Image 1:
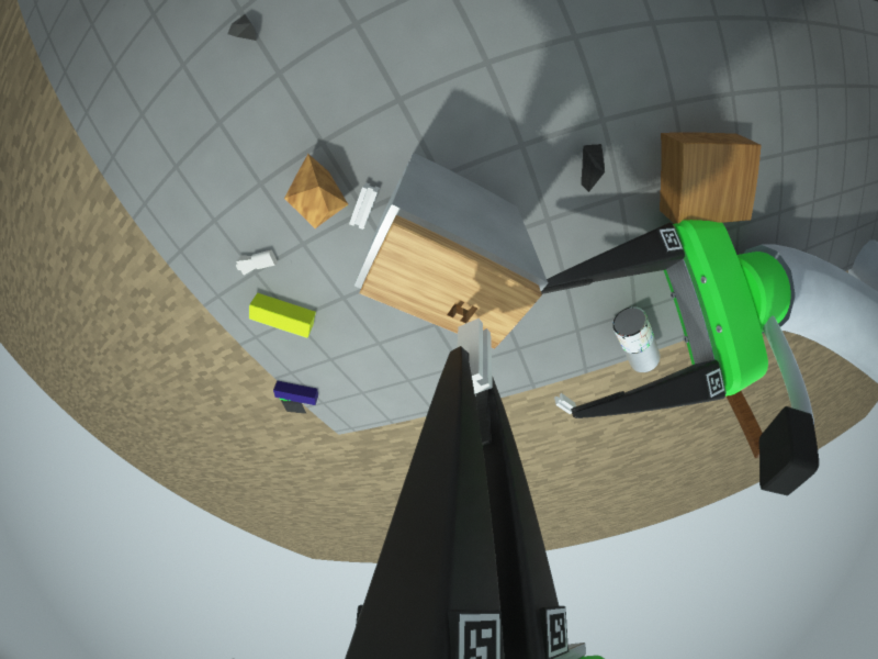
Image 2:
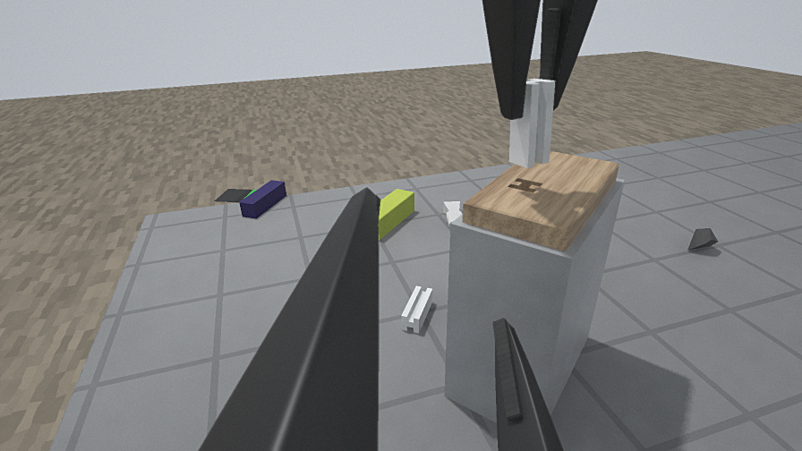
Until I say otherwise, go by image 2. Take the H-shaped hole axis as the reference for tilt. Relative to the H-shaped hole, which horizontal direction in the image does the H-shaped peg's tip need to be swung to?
Left
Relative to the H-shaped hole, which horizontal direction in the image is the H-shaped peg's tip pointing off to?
Right
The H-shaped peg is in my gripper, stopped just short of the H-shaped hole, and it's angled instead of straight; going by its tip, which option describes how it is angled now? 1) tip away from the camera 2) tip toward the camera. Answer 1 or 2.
2
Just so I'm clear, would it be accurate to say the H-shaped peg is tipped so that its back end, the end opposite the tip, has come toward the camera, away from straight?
No
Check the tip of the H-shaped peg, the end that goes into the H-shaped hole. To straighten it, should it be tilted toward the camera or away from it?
Away from it
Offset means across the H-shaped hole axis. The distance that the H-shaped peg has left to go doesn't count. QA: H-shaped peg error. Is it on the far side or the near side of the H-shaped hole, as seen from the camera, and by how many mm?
Near side, 5 mm
